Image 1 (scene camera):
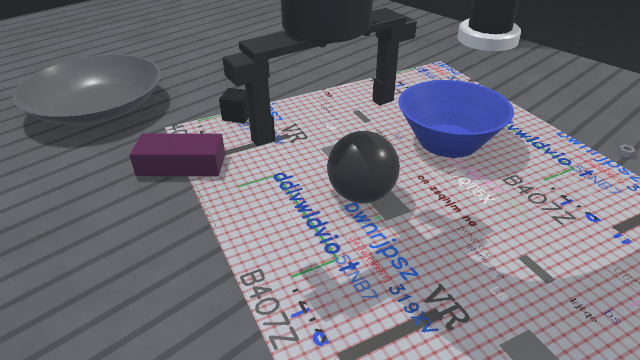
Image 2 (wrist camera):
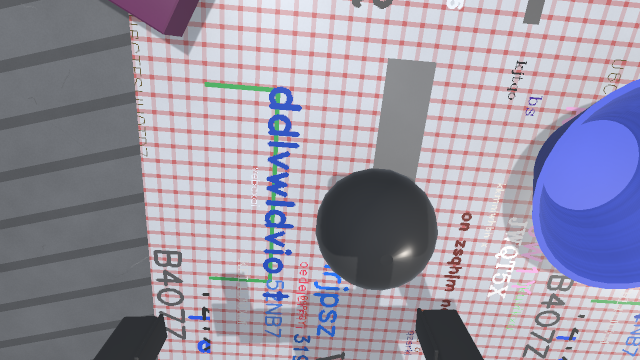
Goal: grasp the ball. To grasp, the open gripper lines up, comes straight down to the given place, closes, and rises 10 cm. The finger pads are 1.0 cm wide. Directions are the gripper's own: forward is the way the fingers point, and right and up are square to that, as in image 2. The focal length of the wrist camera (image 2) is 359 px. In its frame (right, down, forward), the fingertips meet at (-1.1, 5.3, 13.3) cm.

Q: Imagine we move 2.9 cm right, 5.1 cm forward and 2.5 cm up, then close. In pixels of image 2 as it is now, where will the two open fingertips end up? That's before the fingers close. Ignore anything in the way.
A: (260, 205) and (451, 201)

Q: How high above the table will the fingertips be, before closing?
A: 4.4 cm

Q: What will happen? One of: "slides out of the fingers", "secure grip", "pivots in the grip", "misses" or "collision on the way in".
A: slides out of the fingers

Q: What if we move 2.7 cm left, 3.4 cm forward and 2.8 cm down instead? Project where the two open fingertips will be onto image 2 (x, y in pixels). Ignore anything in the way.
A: (146, 323) and (338, 318)

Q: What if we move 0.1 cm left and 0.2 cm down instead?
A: (162, 329) and (411, 323)

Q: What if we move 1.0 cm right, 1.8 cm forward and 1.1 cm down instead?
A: (210, 314) and (426, 309)

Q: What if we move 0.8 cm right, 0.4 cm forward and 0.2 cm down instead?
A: (192, 320) and (433, 315)

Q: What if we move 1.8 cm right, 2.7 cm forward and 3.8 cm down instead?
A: (237, 349) and (431, 345)

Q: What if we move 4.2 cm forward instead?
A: (199, 262) and (392, 258)

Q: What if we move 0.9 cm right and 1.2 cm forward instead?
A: (200, 302) and (430, 297)
